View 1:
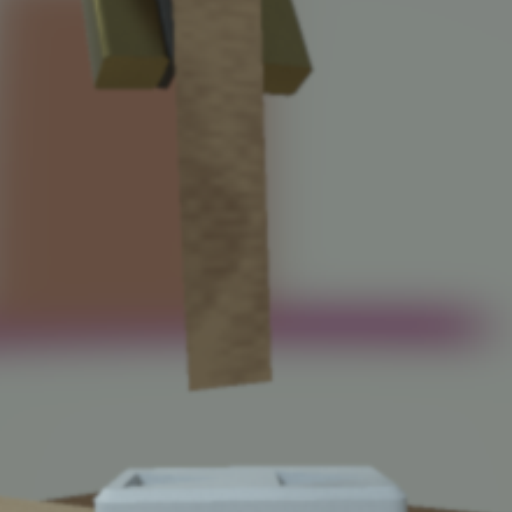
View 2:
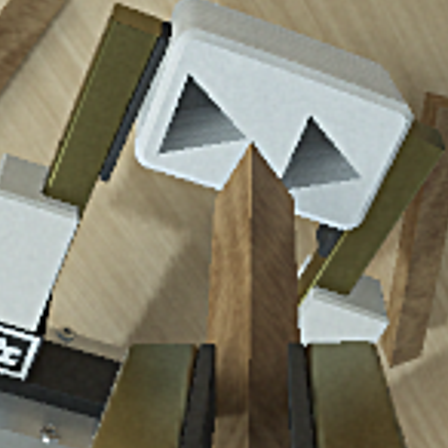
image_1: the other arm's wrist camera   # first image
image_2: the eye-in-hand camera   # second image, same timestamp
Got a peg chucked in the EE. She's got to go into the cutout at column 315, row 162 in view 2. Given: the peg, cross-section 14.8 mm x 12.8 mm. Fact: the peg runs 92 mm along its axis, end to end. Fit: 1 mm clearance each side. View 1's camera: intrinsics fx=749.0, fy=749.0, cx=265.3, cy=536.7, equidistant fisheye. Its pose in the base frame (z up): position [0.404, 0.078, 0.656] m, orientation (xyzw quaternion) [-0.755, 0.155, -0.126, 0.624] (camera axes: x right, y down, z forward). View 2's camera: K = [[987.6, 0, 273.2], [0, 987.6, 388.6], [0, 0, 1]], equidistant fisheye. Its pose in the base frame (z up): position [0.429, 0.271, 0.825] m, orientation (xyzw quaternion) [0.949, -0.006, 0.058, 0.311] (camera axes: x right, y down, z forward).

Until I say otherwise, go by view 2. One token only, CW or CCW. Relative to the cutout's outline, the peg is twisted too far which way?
CW
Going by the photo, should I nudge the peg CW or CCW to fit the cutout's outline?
Nudge it 6° CCW.
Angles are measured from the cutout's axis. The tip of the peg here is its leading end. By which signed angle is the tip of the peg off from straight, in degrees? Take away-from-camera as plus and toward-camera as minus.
-6°
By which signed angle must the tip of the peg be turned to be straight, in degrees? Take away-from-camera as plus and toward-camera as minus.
+6°
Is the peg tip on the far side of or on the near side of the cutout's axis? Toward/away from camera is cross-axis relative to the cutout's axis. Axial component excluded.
near side
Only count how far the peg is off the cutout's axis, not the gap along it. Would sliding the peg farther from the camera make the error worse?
No
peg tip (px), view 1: (221, 382)
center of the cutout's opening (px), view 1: (307, 477)
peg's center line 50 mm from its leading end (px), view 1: (209, 85)
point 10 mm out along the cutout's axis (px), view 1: (307, 419)
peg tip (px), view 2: (253, 179)
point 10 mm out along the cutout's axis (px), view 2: (323, 183)
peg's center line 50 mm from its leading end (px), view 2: (251, 369)
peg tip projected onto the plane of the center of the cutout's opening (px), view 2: (246, 144)
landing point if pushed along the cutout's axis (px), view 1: (222, 479)
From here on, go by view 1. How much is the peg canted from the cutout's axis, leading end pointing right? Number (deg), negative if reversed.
1
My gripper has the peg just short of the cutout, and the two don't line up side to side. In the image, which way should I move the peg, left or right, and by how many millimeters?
Right, 14.6 mm
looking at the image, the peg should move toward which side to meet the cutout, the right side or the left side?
the right side
